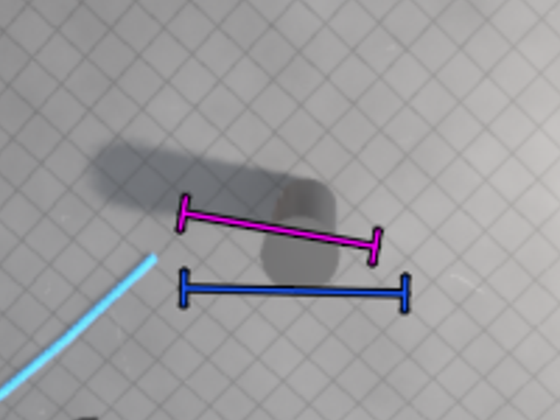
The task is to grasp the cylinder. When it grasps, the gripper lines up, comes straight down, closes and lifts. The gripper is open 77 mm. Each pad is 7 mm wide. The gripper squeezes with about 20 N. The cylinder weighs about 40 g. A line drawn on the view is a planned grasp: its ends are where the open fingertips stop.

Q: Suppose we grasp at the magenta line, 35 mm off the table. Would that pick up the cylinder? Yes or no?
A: Yes
